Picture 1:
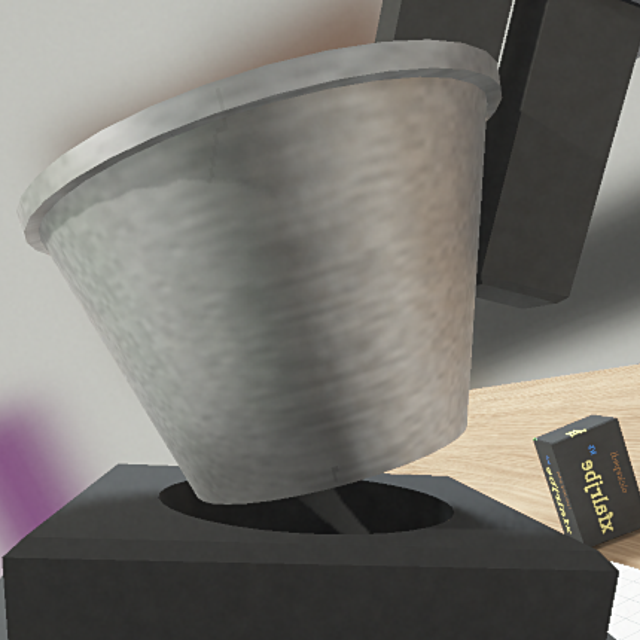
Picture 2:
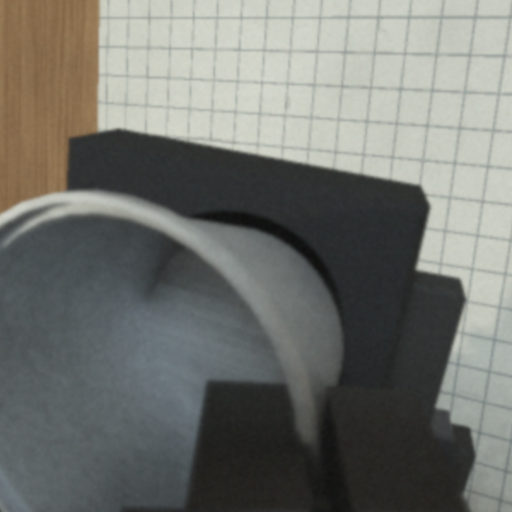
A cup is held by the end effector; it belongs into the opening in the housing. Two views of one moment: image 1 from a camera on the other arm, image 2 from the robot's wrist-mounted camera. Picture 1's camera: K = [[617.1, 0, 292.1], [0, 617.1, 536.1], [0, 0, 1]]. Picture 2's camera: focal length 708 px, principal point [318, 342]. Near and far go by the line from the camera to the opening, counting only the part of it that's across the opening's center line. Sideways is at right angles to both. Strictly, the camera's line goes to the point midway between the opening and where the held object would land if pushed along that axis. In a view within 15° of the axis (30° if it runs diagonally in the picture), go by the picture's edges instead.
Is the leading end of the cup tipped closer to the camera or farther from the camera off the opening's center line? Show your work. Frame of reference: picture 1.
If it were straight, the cup would be seen about 83° from end-on
It's seen about 79° from end-on
Its back end leans 83 - 79 = 4° closer to the camera, so its leading end points farther from the camera
Answer: Farther
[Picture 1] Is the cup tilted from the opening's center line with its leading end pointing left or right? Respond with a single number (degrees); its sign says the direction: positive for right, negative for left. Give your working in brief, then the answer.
Leading end at [328, 455]
30 mm back along its center line: [267, 217]
If it were straight, that would be at [343, 210]
The difference has a component of 75.2 px left
At about 8.22 px/mm, that's 75.2 / 8.22 = 9.1 mm
Its back end leans asin(9.1 / 30) = 18° that way, so its leading end points right
Answer: +18
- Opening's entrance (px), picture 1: [306, 497]
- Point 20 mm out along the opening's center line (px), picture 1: [314, 344]
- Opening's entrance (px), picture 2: [231, 322]
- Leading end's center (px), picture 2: [240, 335]
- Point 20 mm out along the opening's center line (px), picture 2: [207, 365]
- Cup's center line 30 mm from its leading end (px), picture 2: [132, 401]
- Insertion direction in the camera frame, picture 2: [0.07, -0.35, 0.93]
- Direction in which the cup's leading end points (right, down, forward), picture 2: [0.38, -0.30, 0.88]
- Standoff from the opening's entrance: 5.9 mm
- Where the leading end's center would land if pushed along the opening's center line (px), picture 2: [246, 324]
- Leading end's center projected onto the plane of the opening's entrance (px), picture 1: [325, 498]
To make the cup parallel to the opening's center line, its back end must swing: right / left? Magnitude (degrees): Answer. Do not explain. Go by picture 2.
Right, 17°
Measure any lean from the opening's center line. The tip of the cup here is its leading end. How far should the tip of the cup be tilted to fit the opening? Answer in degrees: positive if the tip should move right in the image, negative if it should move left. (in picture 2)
-17°
